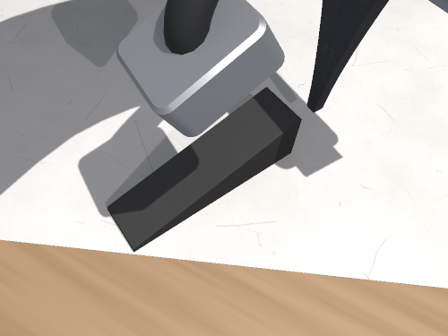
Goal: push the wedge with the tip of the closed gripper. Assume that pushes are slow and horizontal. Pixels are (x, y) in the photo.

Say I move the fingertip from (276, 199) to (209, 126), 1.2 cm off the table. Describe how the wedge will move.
It slides, and turns counterclockwise by about 25° (seen from above).
